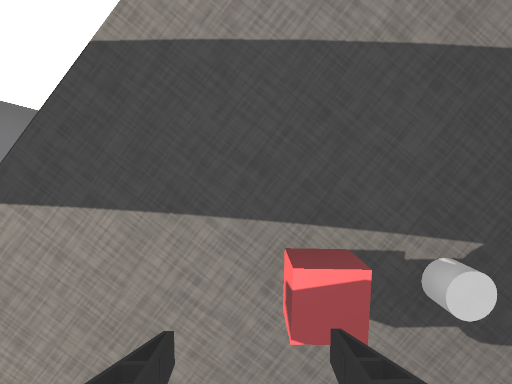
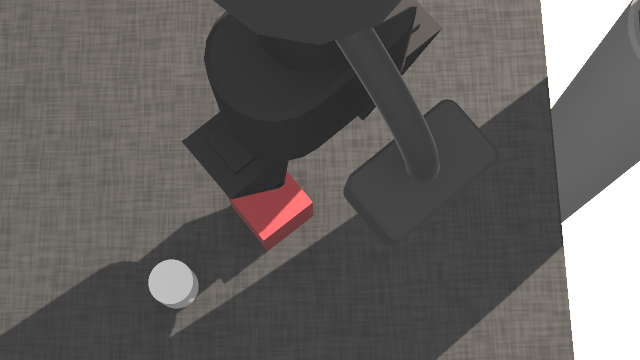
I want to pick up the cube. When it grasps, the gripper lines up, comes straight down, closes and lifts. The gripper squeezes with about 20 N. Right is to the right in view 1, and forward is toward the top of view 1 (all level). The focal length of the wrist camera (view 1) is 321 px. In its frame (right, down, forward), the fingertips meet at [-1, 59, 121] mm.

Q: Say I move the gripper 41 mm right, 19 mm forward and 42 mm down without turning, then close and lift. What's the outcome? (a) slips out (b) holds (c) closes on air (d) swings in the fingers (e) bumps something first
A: b

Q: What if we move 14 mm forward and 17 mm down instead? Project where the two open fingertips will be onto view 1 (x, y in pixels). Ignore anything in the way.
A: [183, 293] and [321, 291]

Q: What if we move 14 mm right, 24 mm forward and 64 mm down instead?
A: [225, 244] and [327, 243]

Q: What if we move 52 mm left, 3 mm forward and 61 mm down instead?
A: [107, 281] and [212, 280]

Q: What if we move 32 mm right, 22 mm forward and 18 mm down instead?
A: [258, 275] and [395, 274]

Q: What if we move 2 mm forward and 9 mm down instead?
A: [179, 330] and [324, 328]

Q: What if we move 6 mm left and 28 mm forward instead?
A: [157, 275] and [316, 273]
